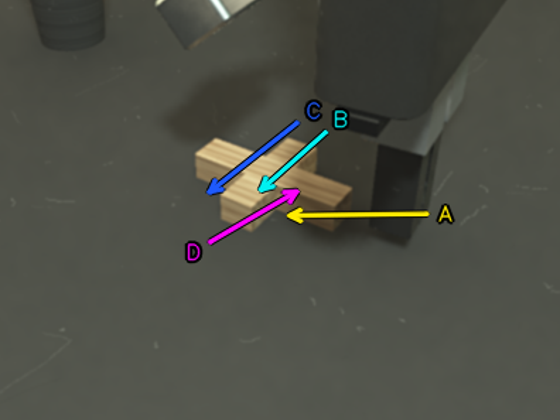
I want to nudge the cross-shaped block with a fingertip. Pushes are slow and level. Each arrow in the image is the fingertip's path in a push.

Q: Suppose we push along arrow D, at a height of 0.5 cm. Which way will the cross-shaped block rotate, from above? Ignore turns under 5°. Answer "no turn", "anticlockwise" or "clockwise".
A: anticlockwise
